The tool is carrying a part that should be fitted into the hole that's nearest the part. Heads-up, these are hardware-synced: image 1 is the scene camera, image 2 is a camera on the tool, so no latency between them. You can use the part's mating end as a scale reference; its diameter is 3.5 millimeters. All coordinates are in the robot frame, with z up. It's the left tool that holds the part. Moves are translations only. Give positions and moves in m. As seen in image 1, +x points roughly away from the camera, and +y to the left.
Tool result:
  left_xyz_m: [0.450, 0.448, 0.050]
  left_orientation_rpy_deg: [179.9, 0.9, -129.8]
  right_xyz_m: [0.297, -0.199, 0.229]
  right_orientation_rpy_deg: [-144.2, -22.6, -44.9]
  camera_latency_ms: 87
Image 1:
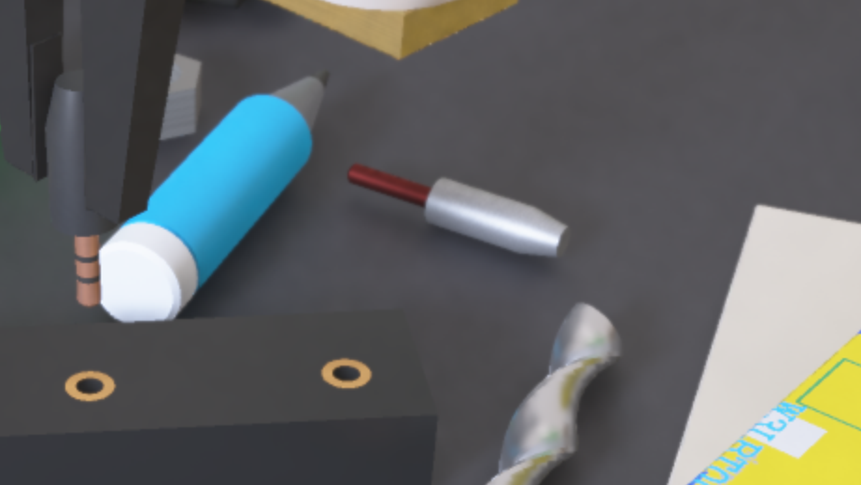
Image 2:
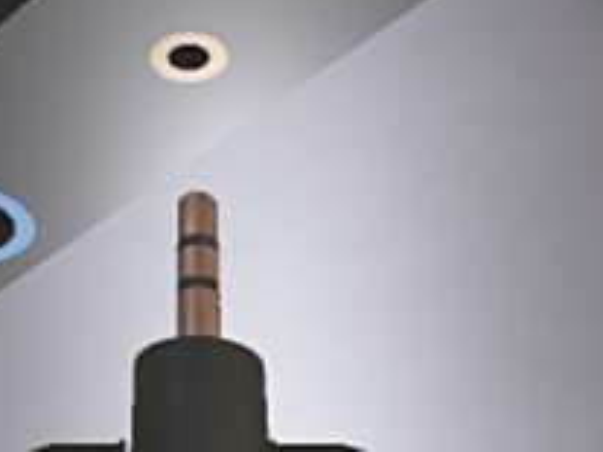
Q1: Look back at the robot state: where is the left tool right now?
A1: [0.450, 0.448, 0.050]
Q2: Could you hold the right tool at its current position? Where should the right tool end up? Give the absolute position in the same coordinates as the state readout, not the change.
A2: [0.297, -0.199, 0.229]
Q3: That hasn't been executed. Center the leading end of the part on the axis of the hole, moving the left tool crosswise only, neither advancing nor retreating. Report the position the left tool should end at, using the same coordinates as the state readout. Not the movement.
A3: [0.450, 0.448, 0.050]
